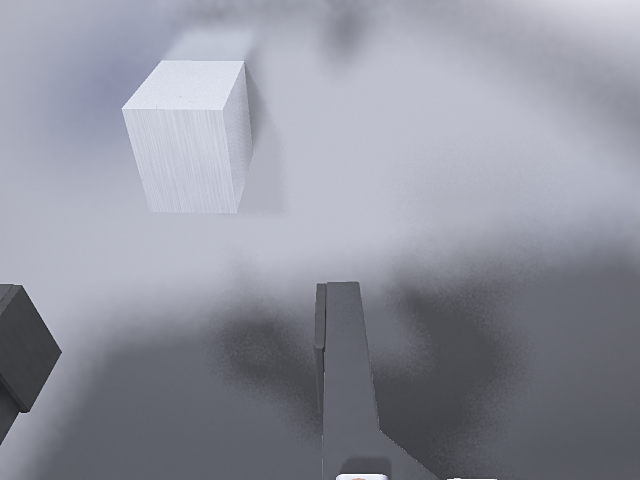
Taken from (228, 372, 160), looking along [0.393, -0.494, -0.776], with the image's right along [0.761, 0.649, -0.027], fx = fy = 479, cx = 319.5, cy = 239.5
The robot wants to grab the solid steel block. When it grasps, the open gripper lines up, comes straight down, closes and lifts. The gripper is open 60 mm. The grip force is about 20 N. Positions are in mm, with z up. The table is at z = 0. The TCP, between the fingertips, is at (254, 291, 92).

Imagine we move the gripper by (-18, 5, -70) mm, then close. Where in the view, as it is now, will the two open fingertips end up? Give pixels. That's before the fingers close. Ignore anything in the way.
(99, 114) and (290, 110)

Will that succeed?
Yes.
